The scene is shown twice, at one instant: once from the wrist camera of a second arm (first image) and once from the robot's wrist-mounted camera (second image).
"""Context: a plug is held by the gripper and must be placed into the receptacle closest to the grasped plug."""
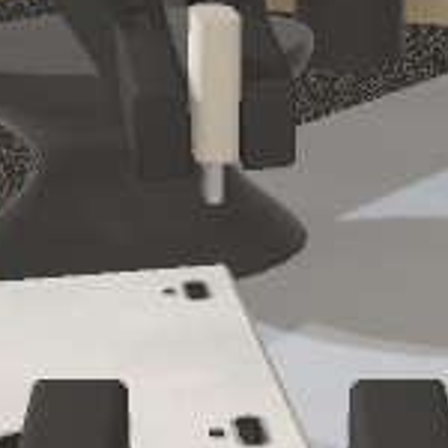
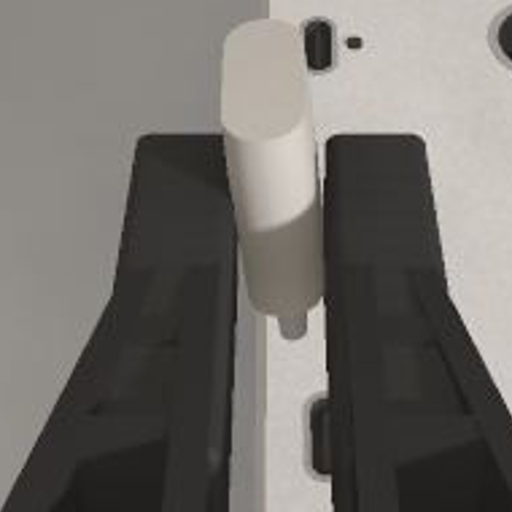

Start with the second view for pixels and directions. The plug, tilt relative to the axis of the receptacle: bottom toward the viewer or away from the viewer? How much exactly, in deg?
1° toward
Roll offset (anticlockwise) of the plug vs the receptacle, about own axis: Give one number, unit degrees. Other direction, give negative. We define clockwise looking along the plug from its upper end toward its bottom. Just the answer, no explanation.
0
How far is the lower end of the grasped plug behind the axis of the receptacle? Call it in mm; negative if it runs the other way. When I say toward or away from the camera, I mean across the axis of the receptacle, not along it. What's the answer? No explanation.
3.3
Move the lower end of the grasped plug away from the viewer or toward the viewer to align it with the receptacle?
Toward
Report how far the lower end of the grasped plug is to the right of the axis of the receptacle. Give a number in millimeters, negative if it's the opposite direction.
-2.6
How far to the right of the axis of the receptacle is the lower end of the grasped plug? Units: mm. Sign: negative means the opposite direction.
-2.6
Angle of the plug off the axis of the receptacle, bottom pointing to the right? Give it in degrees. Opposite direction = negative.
3
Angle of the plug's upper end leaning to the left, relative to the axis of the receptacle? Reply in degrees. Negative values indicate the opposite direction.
3
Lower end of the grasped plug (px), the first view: [211, 196]
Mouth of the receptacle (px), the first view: [196, 290]
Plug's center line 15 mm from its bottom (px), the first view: [213, 101]
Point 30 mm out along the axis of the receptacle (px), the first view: [188, 106]
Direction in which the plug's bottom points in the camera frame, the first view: [-0.02, 0.91, 0.40]
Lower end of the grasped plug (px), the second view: [293, 306]
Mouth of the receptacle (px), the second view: [327, 436]
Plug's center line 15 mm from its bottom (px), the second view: [278, 193]
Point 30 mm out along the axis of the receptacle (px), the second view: [320, 234]
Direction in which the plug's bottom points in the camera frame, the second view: [0.09, 0.71, 0.70]
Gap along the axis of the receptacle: 16.3 mm
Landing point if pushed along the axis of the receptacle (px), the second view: [299, 408]
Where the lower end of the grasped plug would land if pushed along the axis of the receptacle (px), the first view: [215, 295]
